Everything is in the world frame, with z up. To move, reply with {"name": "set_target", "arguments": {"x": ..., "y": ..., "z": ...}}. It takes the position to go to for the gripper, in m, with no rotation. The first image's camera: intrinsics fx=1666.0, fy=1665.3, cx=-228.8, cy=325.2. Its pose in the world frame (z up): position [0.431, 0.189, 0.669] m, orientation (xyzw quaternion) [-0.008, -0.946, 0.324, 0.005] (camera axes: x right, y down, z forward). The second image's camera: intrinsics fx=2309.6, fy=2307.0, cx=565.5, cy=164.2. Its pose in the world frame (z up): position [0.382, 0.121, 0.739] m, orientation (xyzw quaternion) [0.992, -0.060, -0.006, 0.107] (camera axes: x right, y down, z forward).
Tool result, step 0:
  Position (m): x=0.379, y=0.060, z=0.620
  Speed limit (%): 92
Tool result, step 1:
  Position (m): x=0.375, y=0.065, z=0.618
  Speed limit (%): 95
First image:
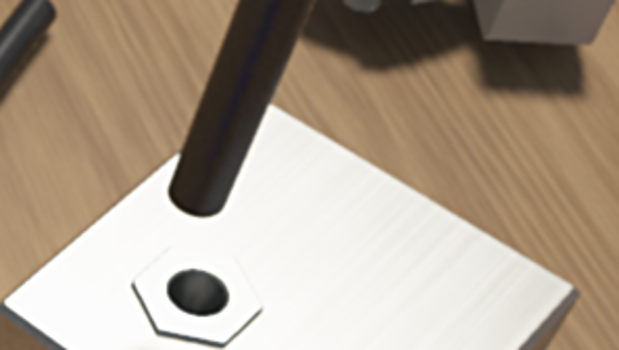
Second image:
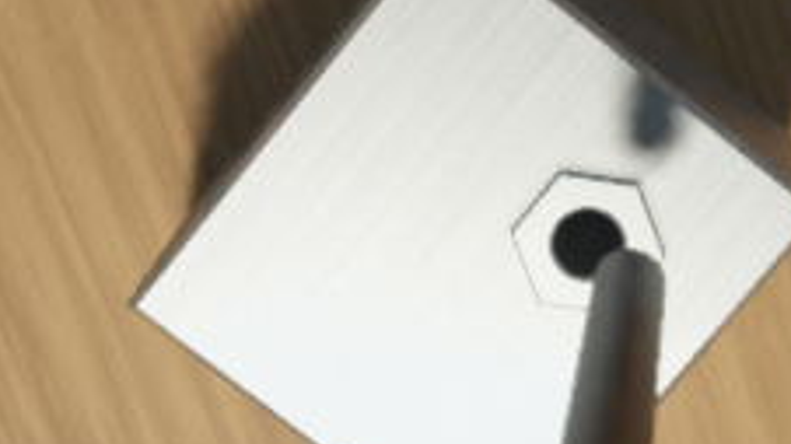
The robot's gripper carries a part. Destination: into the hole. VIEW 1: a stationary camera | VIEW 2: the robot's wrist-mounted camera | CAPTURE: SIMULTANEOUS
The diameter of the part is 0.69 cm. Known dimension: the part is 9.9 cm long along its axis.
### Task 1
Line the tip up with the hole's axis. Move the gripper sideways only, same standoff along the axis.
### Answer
{"name": "set_target", "arguments": {"x": 0.371, "y": 0.065, "z": 0.618}}
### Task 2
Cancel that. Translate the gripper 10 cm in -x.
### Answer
{"name": "set_target", "arguments": {"x": 0.275, "y": 0.065, "z": 0.618}}
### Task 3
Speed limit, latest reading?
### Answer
95%
